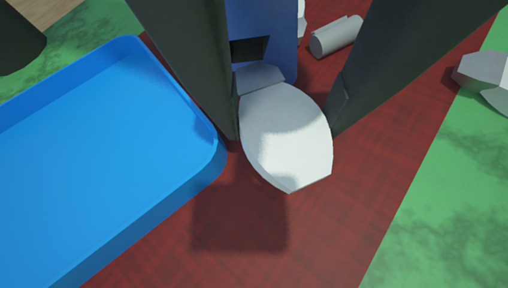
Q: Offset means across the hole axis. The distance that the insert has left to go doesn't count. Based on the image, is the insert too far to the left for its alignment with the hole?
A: No
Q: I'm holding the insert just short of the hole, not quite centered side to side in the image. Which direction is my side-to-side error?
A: Rightward.
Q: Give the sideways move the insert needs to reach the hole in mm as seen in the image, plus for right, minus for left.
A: -3 mm
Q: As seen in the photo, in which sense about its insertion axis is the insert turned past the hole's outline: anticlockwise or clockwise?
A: clockwise
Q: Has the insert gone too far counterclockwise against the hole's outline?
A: No
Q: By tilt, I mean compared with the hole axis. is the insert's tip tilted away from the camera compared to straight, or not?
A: no
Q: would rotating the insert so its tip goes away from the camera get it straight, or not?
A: yes
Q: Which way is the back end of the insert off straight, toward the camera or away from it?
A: Away from the camera, by 4°.
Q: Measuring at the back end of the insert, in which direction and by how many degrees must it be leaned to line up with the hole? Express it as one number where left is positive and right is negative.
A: +25°
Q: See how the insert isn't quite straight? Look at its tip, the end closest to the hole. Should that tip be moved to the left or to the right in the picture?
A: Right
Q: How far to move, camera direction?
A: 5 mm toward the camera.
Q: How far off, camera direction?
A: 5 mm too far from the camera.
